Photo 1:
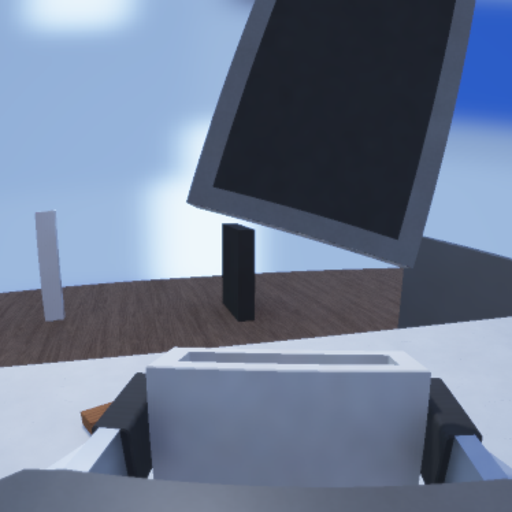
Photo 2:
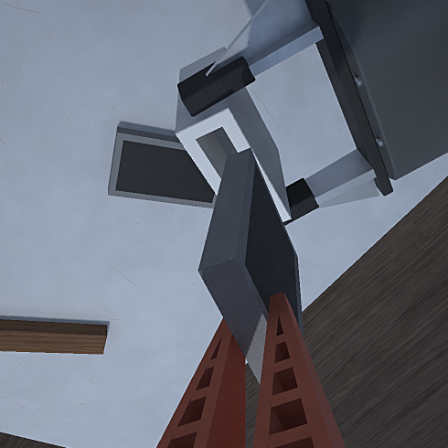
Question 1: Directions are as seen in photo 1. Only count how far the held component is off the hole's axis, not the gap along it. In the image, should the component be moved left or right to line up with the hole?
Left
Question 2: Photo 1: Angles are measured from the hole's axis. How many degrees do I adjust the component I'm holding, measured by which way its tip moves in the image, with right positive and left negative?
16°
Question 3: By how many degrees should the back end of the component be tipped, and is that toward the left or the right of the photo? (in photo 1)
16°, toward the left.
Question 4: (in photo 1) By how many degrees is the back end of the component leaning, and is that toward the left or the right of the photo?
16°, toward the right.
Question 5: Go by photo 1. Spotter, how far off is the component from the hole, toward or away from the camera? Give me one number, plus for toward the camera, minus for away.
+11.8 mm
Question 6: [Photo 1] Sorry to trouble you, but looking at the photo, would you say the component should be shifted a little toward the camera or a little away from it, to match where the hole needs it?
away
